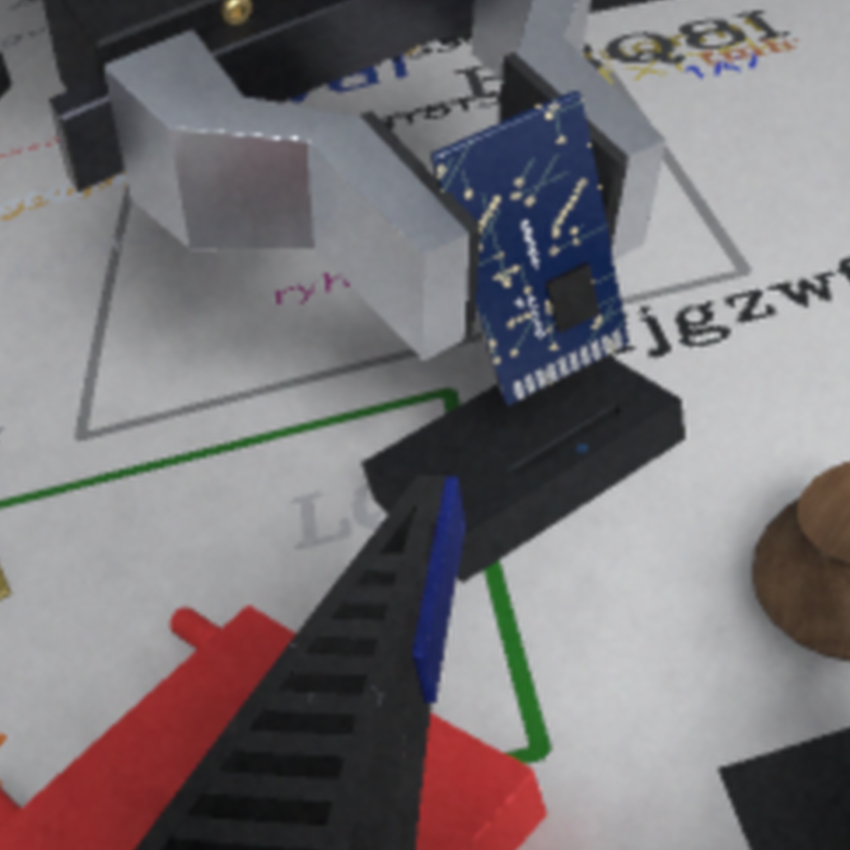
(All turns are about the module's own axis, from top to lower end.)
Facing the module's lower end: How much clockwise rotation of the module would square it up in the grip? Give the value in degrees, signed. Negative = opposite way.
11
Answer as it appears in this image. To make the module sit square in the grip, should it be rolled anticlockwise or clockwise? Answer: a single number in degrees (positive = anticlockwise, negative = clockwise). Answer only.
11
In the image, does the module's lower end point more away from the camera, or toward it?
Away
